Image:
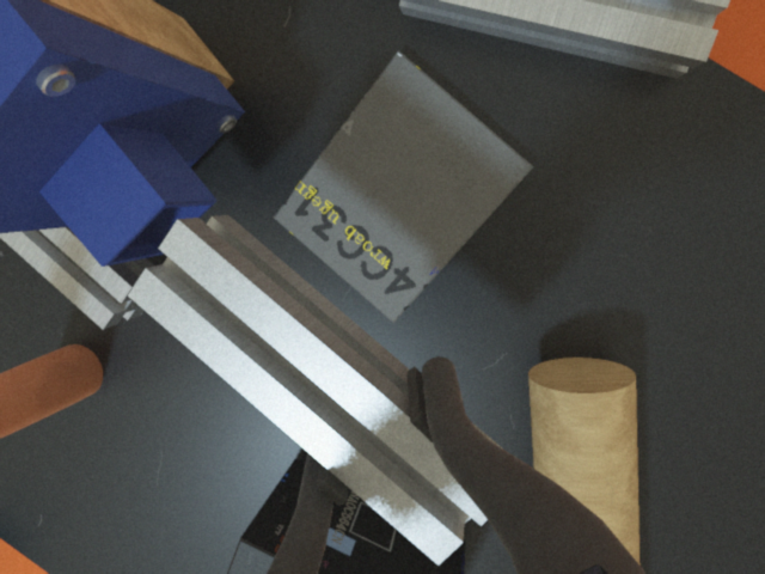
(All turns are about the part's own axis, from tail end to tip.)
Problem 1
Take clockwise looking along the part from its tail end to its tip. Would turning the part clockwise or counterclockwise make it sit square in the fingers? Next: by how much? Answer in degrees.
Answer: 0.1 degrees clockwise
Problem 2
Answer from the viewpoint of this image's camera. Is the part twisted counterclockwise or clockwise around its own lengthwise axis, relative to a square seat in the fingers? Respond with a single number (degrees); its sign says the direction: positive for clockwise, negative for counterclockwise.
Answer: -0.1
